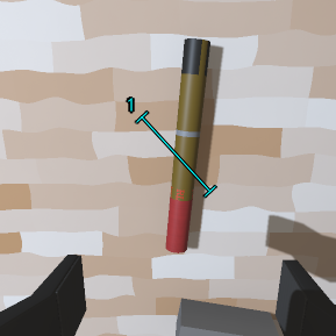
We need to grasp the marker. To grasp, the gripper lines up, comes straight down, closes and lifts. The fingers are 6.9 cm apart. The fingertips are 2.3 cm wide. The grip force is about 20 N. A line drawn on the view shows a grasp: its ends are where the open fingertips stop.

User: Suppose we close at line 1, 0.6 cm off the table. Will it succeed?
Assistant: Yes.
